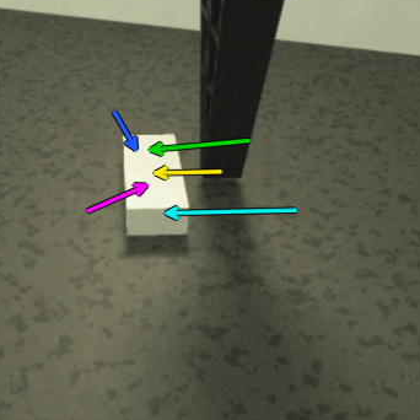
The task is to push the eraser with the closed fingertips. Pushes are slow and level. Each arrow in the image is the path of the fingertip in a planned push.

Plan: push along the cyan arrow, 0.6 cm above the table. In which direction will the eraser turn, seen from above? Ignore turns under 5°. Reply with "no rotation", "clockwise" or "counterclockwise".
clockwise
